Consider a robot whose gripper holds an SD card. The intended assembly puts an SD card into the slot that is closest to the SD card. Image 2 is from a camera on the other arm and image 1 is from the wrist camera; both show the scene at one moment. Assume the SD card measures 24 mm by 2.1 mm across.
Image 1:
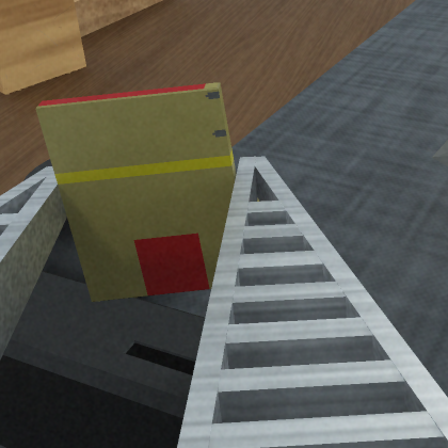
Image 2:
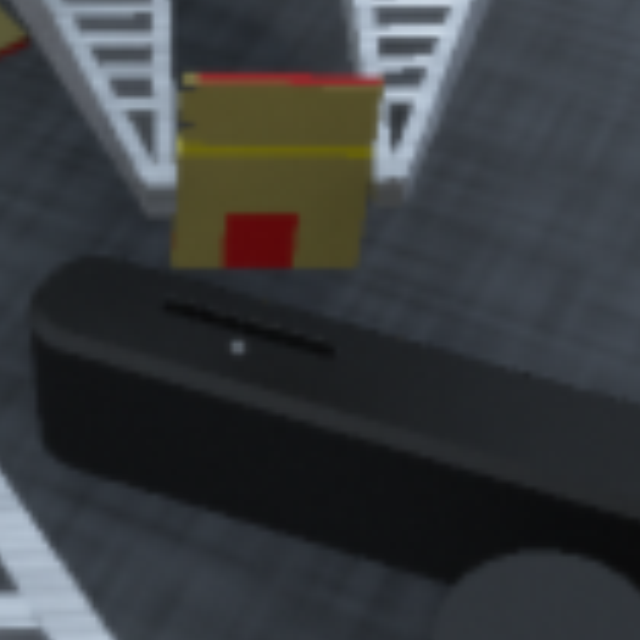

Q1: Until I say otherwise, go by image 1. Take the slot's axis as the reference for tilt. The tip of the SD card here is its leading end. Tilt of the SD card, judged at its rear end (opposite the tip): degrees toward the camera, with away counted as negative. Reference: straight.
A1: -3°
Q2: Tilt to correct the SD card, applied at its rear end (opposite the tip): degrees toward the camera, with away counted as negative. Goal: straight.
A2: 3°
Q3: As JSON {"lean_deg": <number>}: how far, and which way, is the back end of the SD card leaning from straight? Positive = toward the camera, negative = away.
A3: {"lean_deg": -3}
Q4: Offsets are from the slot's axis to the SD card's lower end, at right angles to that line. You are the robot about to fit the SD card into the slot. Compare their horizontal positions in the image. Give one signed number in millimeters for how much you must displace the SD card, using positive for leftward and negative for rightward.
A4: -1.2 mm
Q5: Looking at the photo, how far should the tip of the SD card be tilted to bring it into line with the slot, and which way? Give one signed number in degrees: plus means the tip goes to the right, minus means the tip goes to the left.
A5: -3°
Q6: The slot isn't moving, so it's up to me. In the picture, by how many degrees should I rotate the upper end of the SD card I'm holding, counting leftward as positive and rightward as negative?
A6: -3°
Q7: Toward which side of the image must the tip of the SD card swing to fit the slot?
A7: Left
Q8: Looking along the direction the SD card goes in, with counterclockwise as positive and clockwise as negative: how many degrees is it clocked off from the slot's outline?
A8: 24°
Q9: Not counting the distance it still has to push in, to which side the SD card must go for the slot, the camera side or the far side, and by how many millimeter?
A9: To the camera side, 2.2 mm.
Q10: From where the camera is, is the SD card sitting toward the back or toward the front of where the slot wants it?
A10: back
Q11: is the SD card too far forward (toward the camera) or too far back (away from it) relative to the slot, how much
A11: too far back, 2.2 mm
